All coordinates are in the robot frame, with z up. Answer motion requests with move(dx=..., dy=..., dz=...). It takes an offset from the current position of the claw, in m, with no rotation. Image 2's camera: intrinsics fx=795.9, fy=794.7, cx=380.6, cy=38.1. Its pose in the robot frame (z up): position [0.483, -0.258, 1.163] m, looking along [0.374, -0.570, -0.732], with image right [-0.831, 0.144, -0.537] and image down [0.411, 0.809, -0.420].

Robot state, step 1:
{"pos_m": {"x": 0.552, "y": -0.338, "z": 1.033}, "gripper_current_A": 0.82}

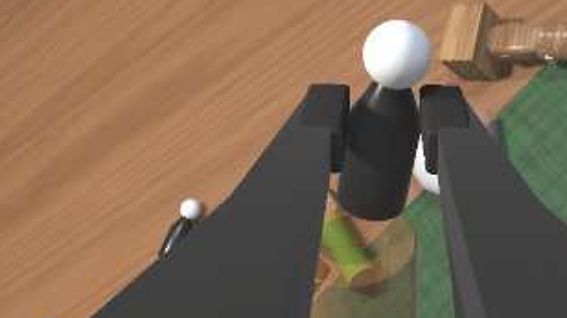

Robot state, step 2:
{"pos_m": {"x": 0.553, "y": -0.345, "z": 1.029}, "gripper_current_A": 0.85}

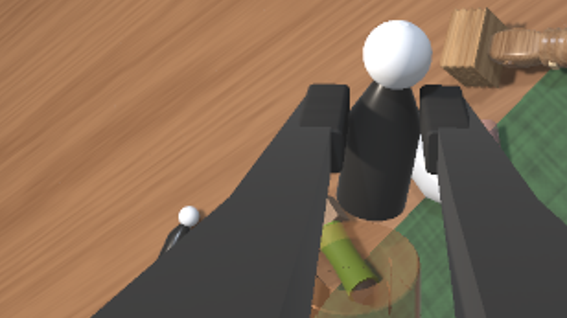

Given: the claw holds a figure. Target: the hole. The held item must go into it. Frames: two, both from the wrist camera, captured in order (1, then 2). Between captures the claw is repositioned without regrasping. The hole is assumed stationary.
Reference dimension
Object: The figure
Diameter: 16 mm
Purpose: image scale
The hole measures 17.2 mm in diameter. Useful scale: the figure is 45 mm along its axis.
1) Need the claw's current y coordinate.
-0.345 m

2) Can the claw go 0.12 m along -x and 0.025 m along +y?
move(dx=-0.120, dy=0.025, dz=0.000)

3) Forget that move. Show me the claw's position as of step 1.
{"x": 0.552, "y": -0.338, "z": 1.033}

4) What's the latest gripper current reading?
0.85 A
